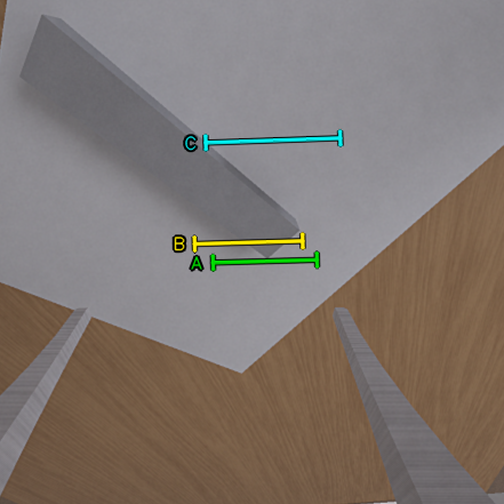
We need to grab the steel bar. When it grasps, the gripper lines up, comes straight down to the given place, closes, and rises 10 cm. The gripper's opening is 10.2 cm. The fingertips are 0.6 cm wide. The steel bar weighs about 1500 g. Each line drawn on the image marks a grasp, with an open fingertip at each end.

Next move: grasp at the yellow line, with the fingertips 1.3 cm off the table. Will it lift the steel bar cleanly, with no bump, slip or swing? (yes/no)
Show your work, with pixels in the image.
Open fingertips: (194, 244) and (302, 240)
Way in: clear.
The fingers overlap it by 0.9 cm from their tips.
They meet a corner or a slope.
That's too steep for friction to hold.
Answer: no
